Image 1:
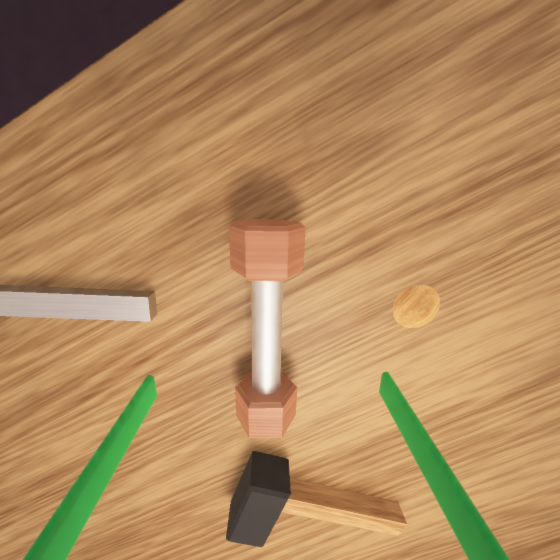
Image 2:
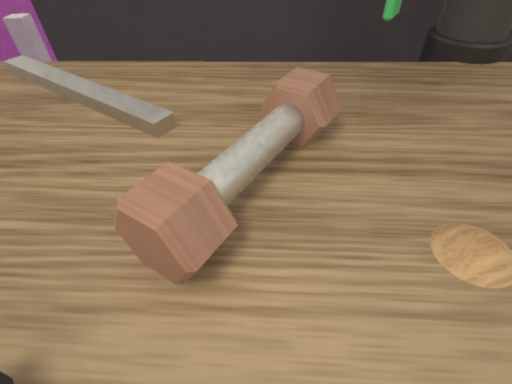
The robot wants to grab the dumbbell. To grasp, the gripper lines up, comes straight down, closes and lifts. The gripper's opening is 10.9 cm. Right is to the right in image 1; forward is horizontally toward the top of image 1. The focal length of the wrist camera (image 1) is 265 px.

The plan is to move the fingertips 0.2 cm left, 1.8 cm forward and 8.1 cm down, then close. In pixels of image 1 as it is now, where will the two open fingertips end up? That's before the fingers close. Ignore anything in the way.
[194, 290] and [338, 289]

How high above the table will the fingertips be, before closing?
2.2 cm

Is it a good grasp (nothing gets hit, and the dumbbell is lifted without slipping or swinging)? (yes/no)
no

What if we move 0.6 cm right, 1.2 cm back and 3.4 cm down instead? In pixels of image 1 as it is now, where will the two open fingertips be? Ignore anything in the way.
[191, 363] and [365, 361]

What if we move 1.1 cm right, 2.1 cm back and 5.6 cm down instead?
[208, 355] and [360, 353]
